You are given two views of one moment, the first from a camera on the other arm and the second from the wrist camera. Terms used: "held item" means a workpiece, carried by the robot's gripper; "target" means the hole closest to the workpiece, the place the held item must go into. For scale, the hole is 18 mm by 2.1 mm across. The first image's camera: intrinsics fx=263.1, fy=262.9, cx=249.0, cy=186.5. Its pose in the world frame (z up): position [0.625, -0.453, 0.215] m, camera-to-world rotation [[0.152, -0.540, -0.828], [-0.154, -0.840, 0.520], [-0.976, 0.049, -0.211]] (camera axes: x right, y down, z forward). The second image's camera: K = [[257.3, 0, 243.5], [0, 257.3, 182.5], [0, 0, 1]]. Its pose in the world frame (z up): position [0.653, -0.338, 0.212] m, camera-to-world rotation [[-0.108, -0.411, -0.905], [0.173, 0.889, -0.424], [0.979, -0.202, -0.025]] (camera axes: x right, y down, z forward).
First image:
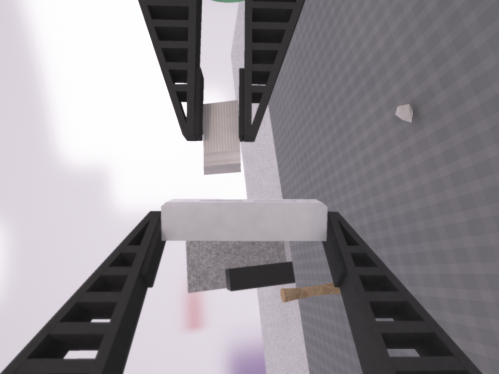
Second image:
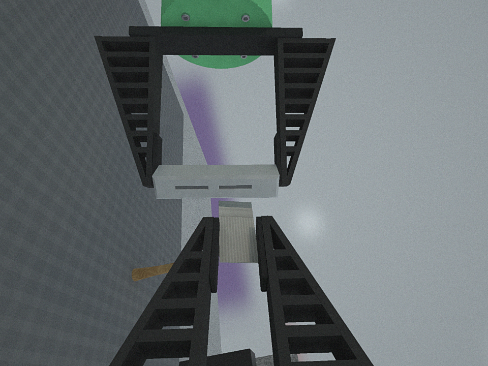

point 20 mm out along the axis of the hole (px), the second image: (235, 207)

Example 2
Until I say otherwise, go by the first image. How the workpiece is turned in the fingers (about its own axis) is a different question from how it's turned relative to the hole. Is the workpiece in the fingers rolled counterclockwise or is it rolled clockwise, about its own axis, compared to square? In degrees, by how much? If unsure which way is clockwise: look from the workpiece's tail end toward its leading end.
clockwise, 9 degrees

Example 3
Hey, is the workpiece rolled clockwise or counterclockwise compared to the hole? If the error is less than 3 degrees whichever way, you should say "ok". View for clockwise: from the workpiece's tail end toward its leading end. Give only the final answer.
clockwise

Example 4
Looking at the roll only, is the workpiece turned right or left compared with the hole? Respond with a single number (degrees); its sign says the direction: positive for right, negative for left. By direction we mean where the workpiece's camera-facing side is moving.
-8
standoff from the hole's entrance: 11.7 mm
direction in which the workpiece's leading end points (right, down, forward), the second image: [-0.08, -0.68, 0.73]
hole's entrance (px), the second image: (235, 187)
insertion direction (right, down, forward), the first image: [-0.01, 1.00, 0.08]
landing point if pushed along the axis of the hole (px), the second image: (234, 190)
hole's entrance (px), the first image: (221, 200)
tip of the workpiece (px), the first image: (222, 173)
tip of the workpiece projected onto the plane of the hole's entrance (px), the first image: (222, 199)
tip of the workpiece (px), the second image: (235, 202)

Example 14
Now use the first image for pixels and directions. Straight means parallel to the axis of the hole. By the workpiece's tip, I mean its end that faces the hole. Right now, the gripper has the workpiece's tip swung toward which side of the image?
Right

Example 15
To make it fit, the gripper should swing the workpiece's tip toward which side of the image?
Left
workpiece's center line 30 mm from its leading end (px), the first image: (220, 110)
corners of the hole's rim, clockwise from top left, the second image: (218, 185), (251, 185), (251, 188), (218, 189)

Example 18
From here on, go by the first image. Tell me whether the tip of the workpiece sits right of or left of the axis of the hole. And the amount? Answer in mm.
right, 0.3 mm

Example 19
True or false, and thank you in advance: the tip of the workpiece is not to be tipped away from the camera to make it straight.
False

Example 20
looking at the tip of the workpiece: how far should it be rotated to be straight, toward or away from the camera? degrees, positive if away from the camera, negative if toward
+16°
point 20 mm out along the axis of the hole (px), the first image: (221, 154)

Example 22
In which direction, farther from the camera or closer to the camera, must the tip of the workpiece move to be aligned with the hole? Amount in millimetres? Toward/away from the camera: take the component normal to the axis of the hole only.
closer, 2.2 mm

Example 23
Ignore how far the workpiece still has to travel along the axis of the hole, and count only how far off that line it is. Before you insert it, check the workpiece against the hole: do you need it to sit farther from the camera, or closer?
Closer
